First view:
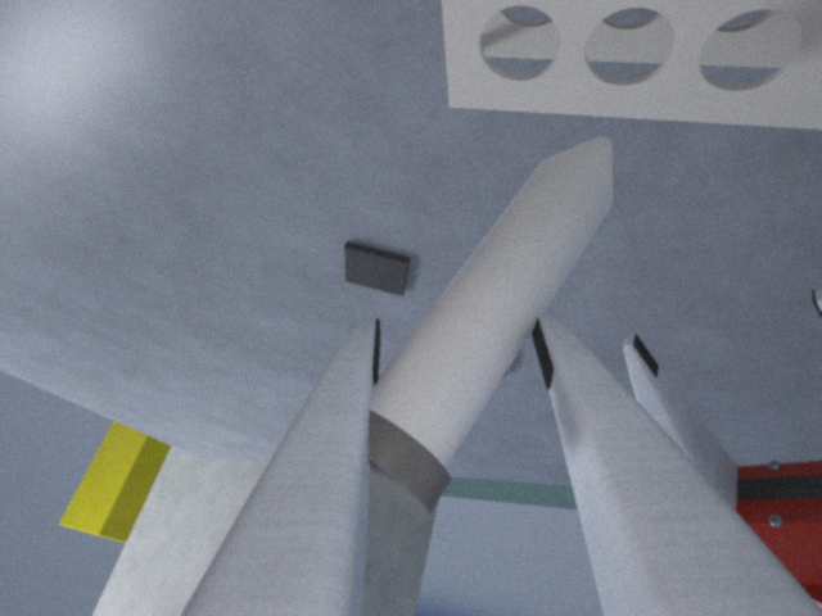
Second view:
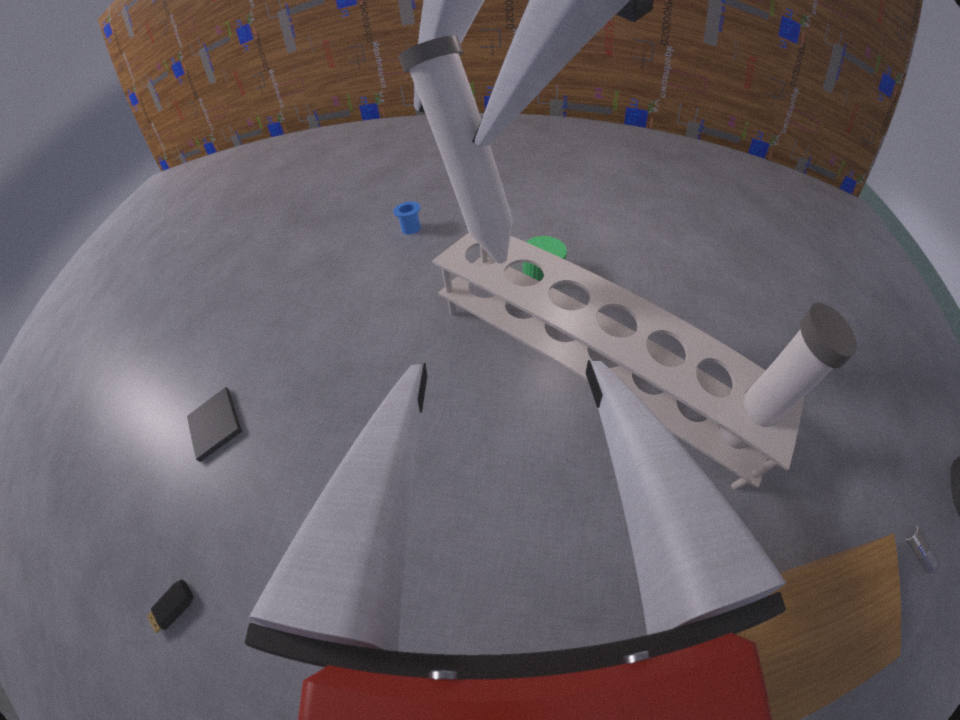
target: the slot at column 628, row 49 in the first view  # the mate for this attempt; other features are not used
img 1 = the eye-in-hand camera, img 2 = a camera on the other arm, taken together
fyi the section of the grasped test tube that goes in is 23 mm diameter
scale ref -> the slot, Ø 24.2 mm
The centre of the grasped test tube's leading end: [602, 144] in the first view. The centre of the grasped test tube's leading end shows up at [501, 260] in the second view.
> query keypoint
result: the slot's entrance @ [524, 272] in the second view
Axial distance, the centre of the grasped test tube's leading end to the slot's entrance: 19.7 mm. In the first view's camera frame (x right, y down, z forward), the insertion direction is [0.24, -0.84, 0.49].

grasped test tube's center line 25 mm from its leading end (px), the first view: [566, 198]
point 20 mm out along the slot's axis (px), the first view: [625, 94]
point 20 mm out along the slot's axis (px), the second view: [525, 245]
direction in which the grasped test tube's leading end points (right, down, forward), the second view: [0.30, 0.74, 0.61]
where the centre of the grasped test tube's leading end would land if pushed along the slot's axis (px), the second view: [502, 287]
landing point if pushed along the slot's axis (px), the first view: [607, 101]
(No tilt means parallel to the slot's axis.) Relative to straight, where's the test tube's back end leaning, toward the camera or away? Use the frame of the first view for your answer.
It's leaning toward the camera.
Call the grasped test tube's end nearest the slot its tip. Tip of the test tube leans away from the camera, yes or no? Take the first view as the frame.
Yes
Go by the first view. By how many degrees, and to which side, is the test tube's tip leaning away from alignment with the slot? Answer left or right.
19 degrees, right
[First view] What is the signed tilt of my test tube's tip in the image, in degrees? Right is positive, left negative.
19°
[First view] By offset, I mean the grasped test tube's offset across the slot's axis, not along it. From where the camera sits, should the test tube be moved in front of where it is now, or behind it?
in front
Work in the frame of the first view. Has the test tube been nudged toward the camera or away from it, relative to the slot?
Away from it
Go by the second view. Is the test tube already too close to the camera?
Yes
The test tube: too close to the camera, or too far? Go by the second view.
Too close
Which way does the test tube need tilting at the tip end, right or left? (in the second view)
Left
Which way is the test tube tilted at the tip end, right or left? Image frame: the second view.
Right
